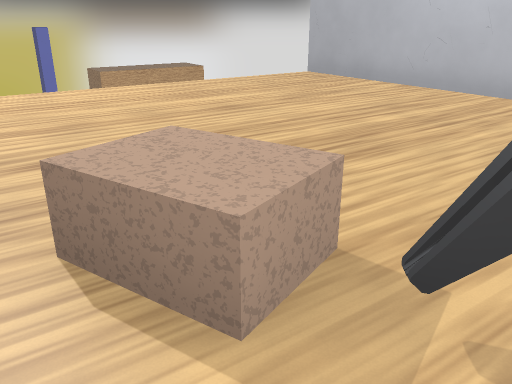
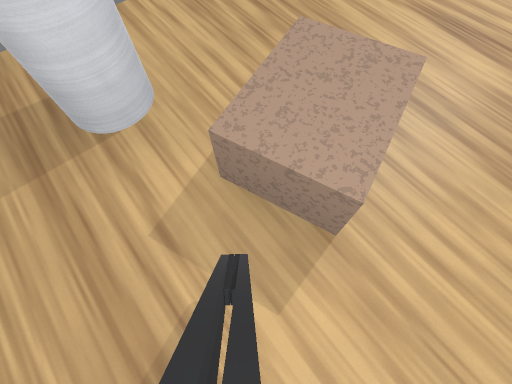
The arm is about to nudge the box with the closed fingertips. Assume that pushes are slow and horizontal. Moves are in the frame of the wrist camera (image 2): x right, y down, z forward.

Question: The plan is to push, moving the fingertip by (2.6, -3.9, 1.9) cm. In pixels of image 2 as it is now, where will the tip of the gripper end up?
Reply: (288, 173)

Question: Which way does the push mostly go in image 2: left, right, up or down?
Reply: up

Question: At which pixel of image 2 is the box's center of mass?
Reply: (317, 120)

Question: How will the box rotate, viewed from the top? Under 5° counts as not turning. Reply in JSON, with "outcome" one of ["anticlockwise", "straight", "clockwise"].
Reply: {"outcome": "straight"}

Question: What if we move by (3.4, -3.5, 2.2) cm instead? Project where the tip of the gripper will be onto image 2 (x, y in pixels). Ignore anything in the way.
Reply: (303, 182)

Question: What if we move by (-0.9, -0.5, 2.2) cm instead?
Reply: (220, 239)
